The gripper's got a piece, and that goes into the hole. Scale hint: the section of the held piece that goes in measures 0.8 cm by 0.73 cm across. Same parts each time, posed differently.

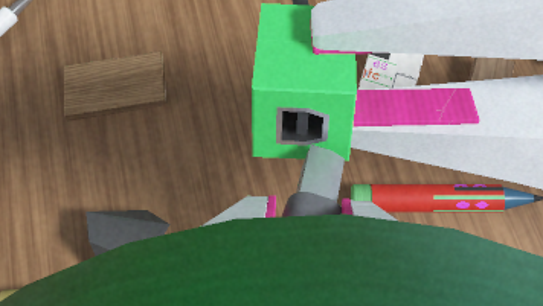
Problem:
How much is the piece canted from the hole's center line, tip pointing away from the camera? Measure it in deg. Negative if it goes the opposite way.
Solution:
0
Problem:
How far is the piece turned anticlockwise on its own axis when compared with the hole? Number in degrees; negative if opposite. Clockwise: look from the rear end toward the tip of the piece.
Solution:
-11
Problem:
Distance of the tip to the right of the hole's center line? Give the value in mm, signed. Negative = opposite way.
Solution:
4
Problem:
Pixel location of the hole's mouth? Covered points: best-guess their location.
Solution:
(302, 126)
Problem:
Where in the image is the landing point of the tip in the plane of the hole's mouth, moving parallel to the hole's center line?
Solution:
(323, 154)

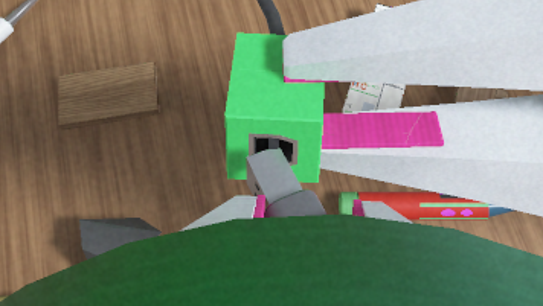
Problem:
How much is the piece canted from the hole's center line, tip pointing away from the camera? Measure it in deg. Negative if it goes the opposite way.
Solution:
0
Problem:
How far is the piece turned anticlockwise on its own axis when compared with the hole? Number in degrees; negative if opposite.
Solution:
0
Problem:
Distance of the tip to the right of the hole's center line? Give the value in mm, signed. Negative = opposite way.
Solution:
-2
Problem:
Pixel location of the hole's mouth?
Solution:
(273, 151)
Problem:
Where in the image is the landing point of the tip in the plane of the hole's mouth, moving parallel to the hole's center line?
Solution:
(265, 138)

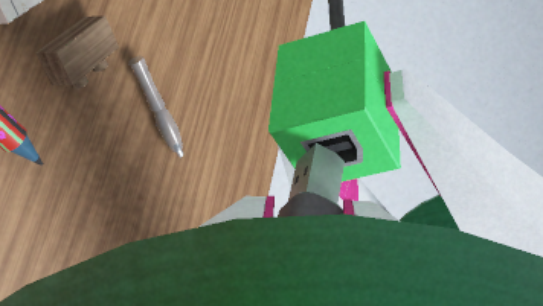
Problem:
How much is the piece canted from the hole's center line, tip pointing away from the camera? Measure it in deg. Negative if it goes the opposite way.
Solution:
-1
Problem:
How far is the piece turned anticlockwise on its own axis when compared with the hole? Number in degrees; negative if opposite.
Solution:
36
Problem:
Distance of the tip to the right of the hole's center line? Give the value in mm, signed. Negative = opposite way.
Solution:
-3
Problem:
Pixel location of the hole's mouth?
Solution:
(335, 151)
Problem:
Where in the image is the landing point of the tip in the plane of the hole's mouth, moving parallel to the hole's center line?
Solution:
(322, 156)

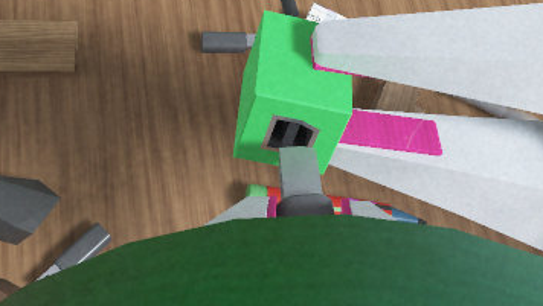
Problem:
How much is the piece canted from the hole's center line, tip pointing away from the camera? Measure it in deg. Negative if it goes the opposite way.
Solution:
-2
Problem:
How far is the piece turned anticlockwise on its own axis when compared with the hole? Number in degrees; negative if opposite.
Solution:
13
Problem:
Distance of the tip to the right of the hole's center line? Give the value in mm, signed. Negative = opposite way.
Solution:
1
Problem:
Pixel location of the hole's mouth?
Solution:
(290, 136)
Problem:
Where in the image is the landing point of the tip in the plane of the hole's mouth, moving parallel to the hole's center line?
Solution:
(297, 141)

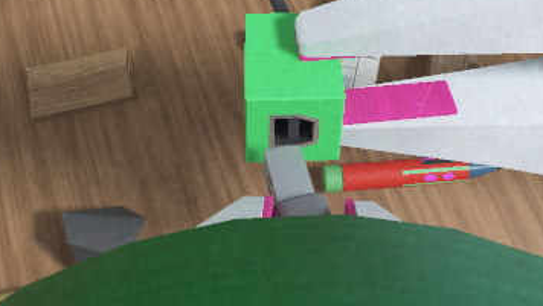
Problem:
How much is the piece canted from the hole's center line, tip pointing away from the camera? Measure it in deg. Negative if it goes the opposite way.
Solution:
-5
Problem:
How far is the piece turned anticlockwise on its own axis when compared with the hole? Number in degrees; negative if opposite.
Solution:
0
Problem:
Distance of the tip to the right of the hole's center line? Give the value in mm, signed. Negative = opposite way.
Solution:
-3
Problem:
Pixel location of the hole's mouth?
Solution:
(293, 131)
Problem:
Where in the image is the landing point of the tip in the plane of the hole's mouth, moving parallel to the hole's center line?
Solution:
(280, 133)

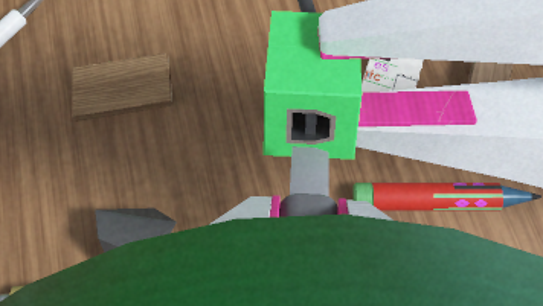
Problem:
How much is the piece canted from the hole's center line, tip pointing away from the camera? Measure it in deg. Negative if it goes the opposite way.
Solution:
0
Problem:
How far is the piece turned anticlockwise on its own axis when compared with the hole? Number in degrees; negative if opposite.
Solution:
0
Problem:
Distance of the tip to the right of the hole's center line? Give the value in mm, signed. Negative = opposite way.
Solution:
0
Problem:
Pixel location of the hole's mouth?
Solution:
(310, 127)
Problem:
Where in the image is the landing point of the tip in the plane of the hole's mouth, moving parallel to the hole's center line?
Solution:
(310, 127)

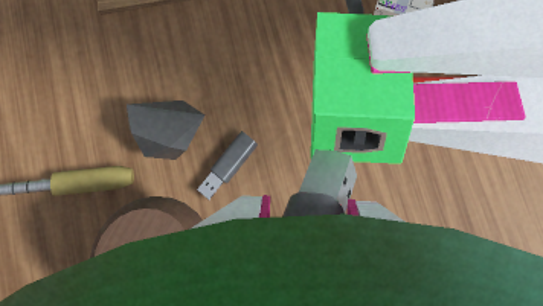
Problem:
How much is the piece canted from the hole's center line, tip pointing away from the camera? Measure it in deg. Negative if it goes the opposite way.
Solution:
15
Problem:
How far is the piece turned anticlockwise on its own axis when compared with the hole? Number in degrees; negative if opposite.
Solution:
19
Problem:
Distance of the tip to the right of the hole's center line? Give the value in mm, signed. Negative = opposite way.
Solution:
-5
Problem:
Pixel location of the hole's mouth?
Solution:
(360, 140)
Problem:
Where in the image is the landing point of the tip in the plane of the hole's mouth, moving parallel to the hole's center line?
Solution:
(337, 139)

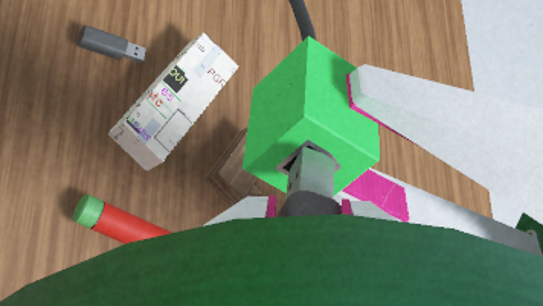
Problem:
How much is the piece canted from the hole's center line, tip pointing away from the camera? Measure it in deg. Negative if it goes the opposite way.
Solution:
1
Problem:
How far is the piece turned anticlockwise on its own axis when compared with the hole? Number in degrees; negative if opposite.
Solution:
17
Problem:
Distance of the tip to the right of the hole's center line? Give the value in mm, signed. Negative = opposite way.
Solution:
0
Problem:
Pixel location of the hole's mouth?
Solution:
(310, 165)
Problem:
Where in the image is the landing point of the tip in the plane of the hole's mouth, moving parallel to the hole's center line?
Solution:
(312, 159)
